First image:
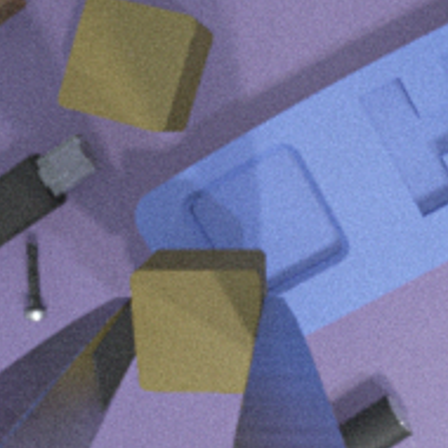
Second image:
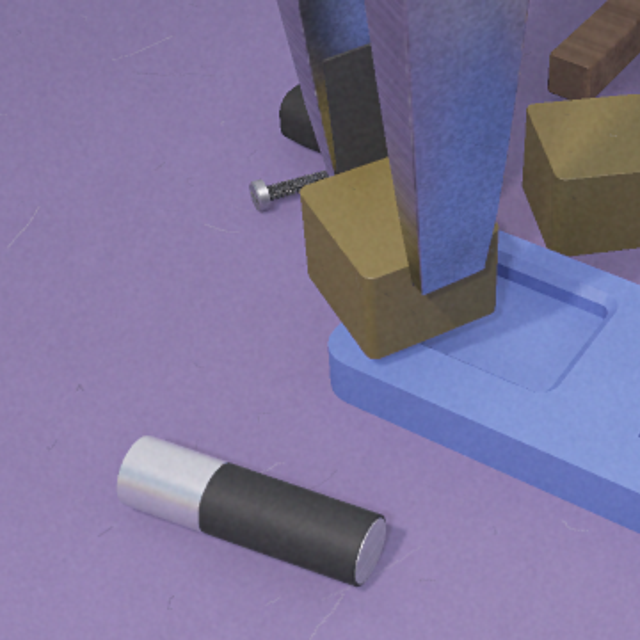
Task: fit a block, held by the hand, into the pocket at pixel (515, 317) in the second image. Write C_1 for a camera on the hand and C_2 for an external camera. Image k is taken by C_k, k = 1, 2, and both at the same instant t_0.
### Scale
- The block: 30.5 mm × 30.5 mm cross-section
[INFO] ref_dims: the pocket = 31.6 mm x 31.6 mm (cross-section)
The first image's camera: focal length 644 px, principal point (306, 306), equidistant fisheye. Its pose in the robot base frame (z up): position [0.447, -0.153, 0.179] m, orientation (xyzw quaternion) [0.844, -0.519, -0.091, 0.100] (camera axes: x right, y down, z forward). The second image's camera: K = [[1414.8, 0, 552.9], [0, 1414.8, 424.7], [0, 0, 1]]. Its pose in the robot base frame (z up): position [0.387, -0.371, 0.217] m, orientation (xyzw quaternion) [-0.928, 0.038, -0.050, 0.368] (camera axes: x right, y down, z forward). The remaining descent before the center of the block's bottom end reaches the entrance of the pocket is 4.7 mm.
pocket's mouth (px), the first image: (264, 227)
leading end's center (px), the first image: (210, 304)
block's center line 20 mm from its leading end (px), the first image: (198, 329)
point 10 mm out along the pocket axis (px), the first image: (260, 233)
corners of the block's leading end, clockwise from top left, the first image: (151, 249), (266, 248), (268, 357), (159, 356)
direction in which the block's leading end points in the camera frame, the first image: [0.00, -0.30, 0.95]
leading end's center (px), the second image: (401, 291)
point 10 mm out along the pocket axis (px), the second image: (517, 282)
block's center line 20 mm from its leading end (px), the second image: (399, 220)
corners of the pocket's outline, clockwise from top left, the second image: (487, 252), (613, 301), (545, 389), (413, 333)
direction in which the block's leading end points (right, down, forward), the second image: [-0.06, 0.64, 0.77]
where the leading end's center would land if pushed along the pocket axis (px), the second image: (401, 307)
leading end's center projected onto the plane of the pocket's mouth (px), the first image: (213, 300)
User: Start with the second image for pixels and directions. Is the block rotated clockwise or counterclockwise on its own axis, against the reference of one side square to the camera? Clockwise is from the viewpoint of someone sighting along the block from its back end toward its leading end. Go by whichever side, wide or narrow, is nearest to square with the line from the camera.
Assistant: counterclockwise
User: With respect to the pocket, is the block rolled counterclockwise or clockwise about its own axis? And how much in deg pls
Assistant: clockwise, 30 degrees
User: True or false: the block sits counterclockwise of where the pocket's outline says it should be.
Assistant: False.
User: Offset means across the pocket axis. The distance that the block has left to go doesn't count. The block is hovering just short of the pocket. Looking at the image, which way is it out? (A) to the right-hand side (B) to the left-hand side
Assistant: B
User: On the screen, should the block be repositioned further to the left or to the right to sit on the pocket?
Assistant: It should be repositioned further to the right.
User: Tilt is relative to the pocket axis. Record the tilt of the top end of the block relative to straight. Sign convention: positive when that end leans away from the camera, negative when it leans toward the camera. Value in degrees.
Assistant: -4°
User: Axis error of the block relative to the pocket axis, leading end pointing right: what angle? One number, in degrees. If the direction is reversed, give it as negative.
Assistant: 0
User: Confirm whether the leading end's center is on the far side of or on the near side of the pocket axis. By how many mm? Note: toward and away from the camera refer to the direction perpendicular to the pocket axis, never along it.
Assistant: far side, 2.1 mm
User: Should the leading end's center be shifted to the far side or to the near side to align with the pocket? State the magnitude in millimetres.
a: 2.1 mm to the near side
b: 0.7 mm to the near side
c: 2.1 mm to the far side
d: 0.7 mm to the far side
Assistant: a
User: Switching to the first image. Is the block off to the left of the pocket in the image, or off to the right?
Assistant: It's off to the left.
